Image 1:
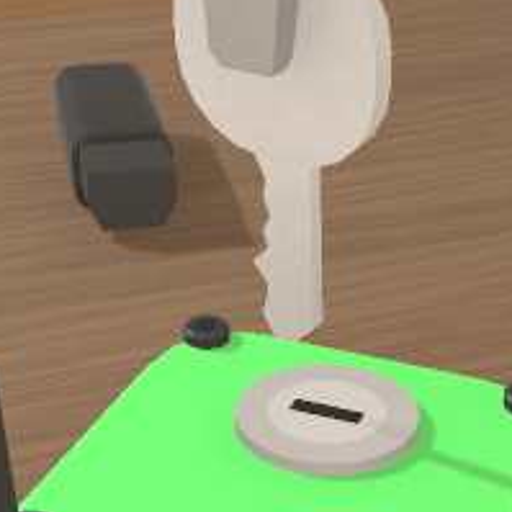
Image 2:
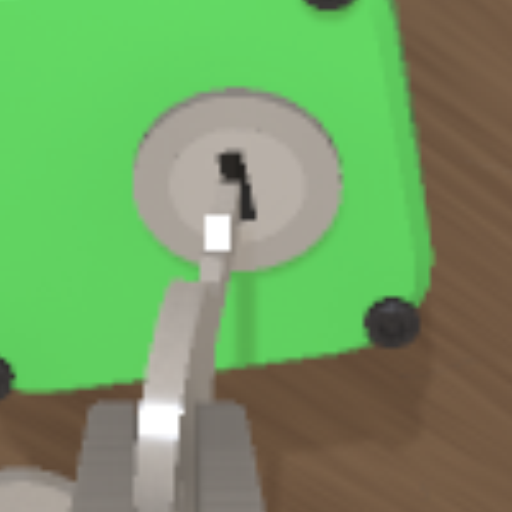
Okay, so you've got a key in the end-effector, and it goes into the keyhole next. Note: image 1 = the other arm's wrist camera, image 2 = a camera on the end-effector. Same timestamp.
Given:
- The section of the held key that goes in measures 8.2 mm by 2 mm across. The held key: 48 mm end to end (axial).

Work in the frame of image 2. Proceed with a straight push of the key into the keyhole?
No. Tilt the key's tail end 6° right, pivoting on its tip. Twist it 12° counterclockwise, as seen from its tail end. Shift the key 0.6 mm right and 5.2 mm away from the camera. Then slide it straight in.
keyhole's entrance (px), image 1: (326, 411)
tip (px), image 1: (288, 336)
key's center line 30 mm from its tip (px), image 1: (281, 101)
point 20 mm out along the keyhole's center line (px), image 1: (331, 260)
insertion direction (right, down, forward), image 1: [-0.01, 0.84, 0.53]
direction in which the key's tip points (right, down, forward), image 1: [0.03, 0.79, 0.61]
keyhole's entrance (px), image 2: (237, 186)
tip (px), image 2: (231, 191)
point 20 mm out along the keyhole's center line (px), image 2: (232, 303)
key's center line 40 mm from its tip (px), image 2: (169, 472)
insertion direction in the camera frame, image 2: [0.06, -0.56, 0.83]
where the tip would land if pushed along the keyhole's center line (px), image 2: (233, 144)
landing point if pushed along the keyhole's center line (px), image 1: (287, 399)
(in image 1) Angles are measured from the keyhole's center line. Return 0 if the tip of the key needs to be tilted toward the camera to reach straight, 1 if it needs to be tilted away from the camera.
0
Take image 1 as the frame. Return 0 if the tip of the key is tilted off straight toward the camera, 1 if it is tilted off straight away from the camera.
1
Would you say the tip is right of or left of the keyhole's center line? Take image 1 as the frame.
left
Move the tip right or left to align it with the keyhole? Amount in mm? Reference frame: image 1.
right, 4.7 mm
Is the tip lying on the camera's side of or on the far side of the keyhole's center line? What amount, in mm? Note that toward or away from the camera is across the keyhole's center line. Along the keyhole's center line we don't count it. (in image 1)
far side, 2.4 mm
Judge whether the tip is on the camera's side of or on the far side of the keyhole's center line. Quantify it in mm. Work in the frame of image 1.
far side, 2.4 mm
